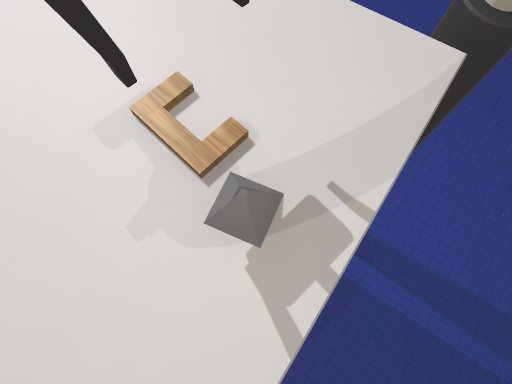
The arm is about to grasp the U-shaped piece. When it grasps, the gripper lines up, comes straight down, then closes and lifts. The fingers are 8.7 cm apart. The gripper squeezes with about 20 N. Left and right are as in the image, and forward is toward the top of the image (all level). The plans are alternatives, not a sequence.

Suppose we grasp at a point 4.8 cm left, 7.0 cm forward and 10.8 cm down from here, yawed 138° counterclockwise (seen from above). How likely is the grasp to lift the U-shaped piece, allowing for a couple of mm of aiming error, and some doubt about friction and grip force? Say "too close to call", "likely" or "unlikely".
unlikely

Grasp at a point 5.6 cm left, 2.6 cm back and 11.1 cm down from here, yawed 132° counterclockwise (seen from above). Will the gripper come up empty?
Yes.

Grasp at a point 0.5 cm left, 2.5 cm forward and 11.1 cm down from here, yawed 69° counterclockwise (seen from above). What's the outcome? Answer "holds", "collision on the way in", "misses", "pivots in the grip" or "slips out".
collision on the way in
